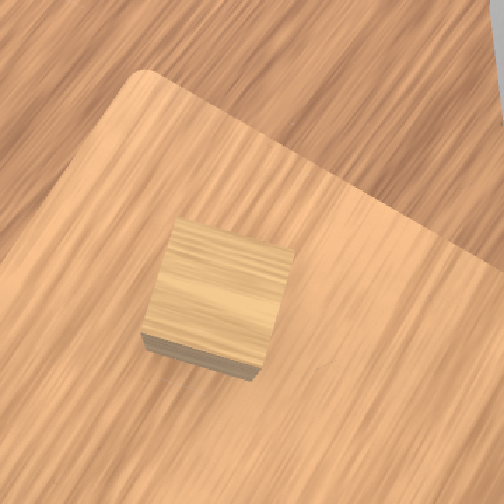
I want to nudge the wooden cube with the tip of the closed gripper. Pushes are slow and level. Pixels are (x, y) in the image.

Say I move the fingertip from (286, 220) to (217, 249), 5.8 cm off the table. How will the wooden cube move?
It slides, and turns counterclockwise by about 20° (seen from above).
